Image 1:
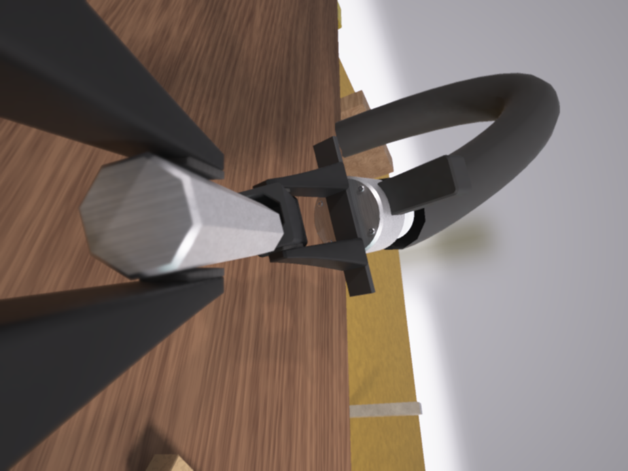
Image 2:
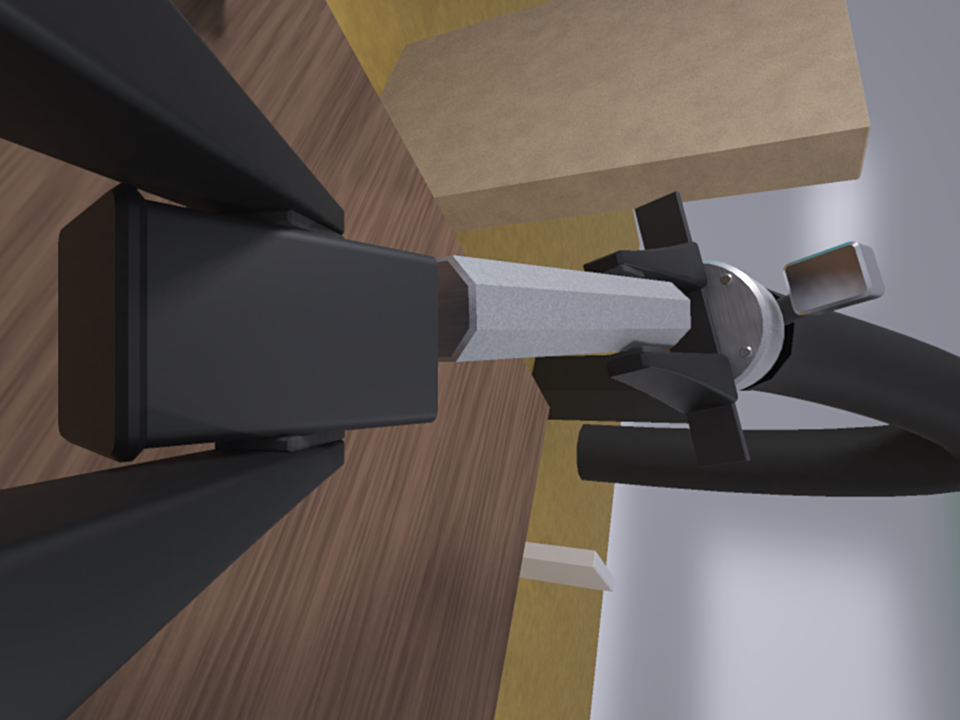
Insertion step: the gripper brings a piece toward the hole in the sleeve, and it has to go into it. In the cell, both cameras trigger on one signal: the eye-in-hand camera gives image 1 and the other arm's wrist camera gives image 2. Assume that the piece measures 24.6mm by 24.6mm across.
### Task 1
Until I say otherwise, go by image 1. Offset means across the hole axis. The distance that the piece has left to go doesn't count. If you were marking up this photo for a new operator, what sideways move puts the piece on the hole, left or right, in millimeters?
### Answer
Left, 3.5 mm

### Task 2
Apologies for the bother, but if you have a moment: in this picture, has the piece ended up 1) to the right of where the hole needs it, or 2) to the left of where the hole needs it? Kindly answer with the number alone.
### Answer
1

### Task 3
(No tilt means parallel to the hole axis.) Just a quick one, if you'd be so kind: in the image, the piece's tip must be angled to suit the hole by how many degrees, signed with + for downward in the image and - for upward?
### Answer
+3°

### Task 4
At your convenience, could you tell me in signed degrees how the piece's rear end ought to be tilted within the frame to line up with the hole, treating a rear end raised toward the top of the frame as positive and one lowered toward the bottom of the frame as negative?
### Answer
+3°

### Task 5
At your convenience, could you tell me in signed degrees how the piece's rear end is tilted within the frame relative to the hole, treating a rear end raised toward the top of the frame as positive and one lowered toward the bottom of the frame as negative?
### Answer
-3°

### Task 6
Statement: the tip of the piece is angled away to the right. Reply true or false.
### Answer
false

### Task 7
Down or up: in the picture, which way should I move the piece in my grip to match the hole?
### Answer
up
